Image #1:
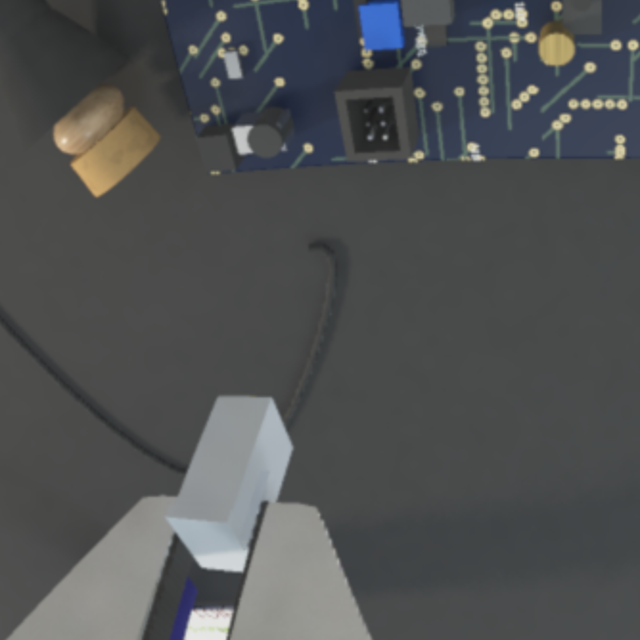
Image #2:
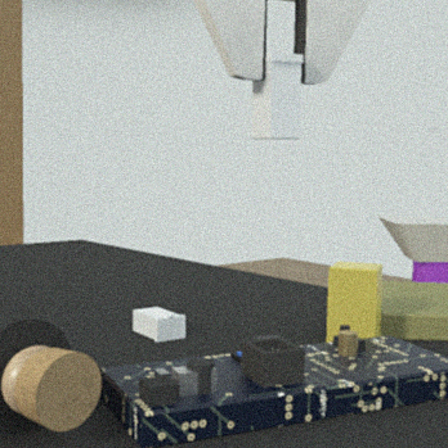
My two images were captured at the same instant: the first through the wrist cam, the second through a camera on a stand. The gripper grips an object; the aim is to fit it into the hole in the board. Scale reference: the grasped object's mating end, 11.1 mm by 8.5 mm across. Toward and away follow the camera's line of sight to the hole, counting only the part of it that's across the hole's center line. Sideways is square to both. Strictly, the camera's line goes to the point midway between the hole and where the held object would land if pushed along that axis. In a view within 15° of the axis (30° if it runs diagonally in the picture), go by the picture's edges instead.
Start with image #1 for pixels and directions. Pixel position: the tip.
x=256, y=420
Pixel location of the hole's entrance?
x=373, y=125
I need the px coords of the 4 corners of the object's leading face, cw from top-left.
x=219, y=394, x=272, y=395, x=293, y=445, x=242, y=443
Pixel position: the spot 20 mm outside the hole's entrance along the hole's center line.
x=348, y=180
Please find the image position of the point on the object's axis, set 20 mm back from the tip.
x=216, y=537
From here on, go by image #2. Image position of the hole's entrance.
x=272, y=345
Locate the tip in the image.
x=275, y=139
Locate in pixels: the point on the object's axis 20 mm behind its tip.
x=276, y=61
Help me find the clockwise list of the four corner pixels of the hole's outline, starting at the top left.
x=250, y=342, x=277, y=339, x=296, y=348, x=267, y=351
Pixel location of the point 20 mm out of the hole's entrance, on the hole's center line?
x=274, y=277
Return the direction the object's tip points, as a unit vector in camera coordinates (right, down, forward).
[-0.01, 0.99, 0.10]
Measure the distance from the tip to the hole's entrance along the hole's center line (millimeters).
59.5 mm
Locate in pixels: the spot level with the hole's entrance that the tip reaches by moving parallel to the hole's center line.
x=270, y=361
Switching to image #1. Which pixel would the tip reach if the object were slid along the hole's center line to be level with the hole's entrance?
x=343, y=194
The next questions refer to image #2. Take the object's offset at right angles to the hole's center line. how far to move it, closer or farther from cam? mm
farther, 17.4 mm
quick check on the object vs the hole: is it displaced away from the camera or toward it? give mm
toward the camera, 17.4 mm
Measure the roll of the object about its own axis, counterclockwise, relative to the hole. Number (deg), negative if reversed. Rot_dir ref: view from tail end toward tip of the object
0
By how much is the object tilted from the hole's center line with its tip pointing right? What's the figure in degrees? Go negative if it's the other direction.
1
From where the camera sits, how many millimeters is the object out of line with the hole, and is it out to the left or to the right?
0.6 mm, to the left
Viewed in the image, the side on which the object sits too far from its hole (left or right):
Left
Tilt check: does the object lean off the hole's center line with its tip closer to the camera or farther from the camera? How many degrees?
Farther, 1°
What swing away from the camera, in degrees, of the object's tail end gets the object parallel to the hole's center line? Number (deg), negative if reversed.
1
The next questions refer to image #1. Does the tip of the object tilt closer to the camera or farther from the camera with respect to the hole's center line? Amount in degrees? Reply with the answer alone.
Closer, 1°
